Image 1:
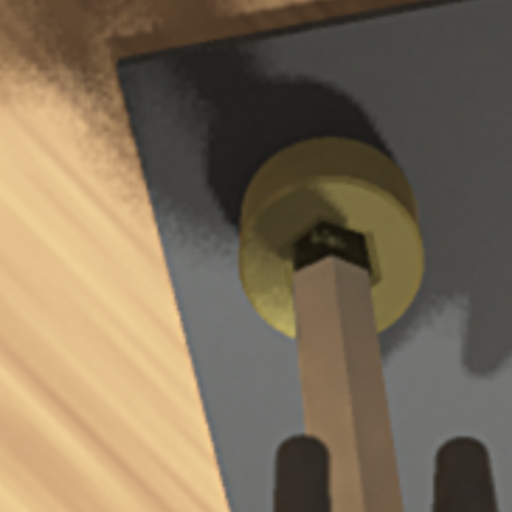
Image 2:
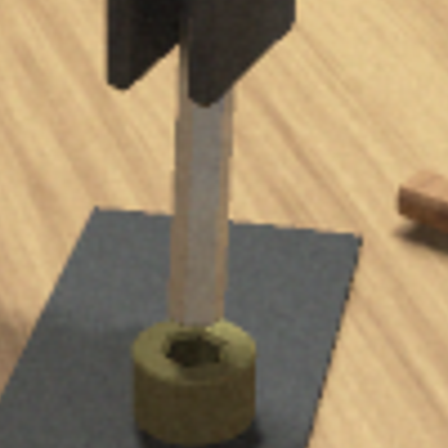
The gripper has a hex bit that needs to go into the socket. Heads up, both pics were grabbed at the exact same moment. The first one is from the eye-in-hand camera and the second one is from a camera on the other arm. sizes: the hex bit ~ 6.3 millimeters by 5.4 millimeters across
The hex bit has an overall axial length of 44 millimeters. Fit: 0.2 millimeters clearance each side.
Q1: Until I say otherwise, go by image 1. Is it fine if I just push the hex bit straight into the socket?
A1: Not yet. Swing the hex bit's tail end 4 degrees left and 16 degrees toward the camera, pivoting on its leading end. Twist it 13 degrees counterclockwise, as seen from its tail end. Then push it straight in.
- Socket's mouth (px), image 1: (330, 263)
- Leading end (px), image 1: (329, 285)
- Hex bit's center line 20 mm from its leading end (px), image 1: (354, 484)
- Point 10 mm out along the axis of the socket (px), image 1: (331, 322)
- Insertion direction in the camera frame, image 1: [-0.03, -0.38, 0.93]
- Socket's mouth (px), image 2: (194, 347)
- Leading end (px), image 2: (195, 320)
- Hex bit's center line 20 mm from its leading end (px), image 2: (203, 144)
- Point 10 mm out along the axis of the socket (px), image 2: (194, 271)
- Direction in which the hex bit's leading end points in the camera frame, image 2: [-0.04, 0.88, 0.47]
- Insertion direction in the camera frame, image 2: [0.00, 0.72, 0.70]
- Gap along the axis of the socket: 3.6 mm
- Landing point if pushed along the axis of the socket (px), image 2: (195, 347)
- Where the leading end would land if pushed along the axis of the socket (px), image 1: (329, 265)
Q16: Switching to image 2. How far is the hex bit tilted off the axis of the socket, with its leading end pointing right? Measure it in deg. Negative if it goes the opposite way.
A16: -2
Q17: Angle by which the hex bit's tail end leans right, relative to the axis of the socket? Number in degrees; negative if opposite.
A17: 2
